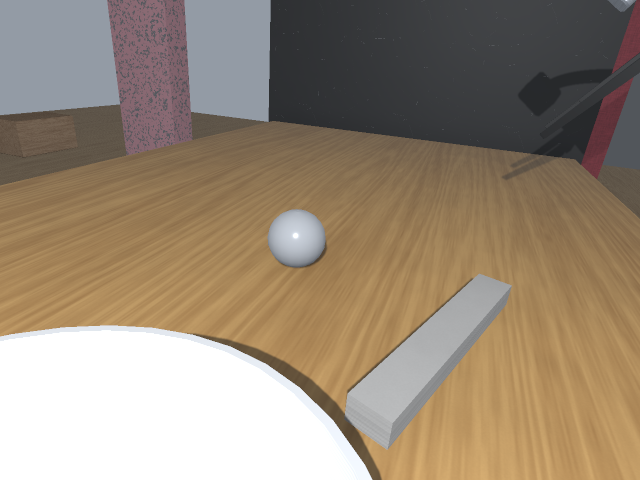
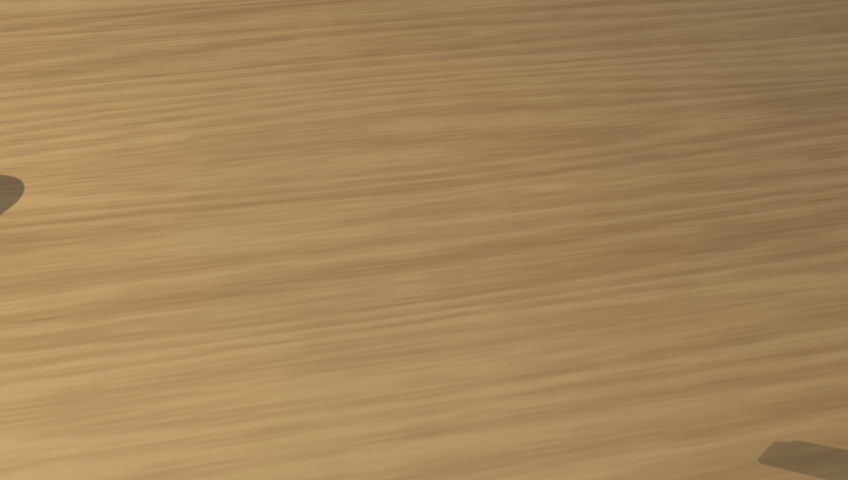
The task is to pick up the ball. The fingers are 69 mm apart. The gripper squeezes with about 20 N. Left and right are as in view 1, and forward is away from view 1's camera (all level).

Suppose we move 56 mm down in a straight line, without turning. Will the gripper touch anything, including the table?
No.
